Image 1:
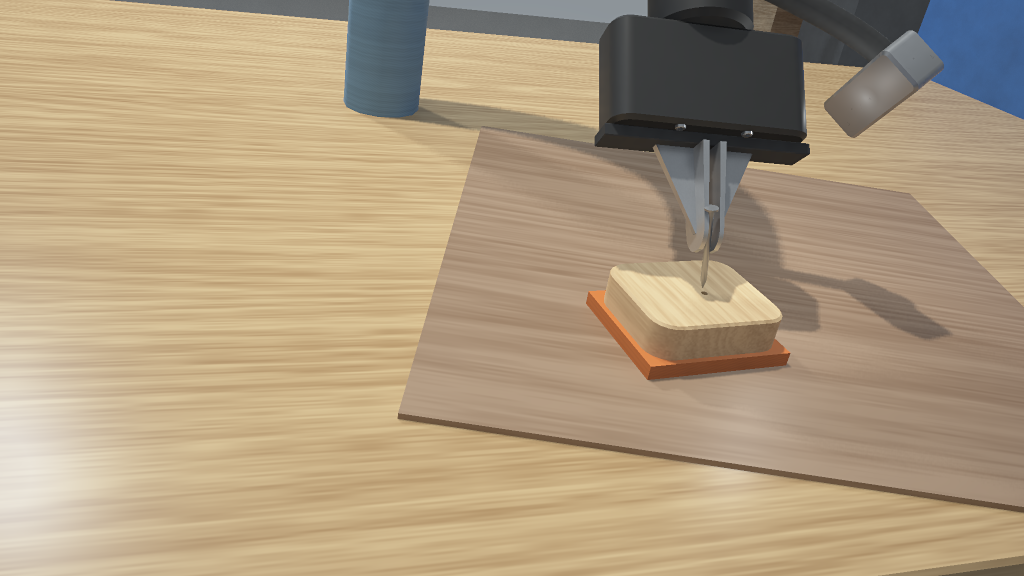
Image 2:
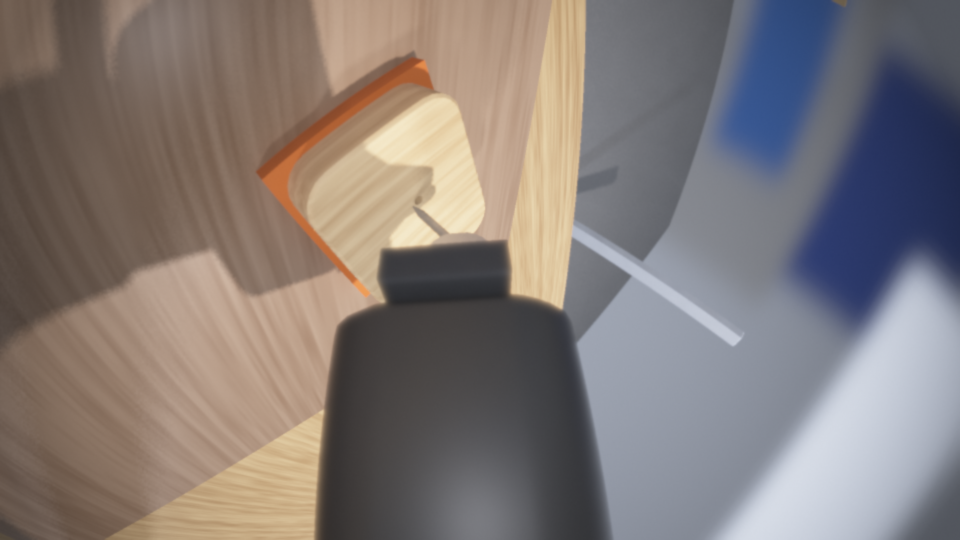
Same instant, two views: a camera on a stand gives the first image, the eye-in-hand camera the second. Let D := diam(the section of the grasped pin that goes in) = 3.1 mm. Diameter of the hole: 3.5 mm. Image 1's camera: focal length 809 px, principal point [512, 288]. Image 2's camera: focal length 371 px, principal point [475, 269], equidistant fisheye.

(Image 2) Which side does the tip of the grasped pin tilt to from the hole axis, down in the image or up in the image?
Up
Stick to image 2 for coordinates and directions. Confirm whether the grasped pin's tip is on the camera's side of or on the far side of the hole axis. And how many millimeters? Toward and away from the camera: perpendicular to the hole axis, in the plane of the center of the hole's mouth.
1.8 mm to the camera's side
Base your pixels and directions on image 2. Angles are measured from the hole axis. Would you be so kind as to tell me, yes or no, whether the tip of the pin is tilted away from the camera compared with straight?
No
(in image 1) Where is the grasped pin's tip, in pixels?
[702, 287]
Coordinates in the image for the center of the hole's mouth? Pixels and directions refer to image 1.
[704, 293]
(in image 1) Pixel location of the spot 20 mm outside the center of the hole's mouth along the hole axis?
[715, 257]
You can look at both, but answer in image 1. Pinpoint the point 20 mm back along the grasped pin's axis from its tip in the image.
[706, 252]
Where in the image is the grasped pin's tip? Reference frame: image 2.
[412, 206]
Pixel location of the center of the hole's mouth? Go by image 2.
[418, 200]
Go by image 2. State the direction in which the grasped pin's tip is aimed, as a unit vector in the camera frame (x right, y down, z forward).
[-0.69, -0.63, 0.34]
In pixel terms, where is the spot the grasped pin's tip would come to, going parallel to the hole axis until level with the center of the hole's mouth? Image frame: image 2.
[411, 205]
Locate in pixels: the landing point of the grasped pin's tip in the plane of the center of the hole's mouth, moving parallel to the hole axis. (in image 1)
[702, 289]
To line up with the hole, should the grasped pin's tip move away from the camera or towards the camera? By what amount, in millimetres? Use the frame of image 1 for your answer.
3.0 mm towards
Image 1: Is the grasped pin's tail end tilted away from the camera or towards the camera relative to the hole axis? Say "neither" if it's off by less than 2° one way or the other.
Towards
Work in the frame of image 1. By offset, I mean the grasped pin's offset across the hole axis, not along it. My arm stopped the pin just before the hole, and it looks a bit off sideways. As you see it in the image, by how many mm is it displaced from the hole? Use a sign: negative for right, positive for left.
+1.6 mm
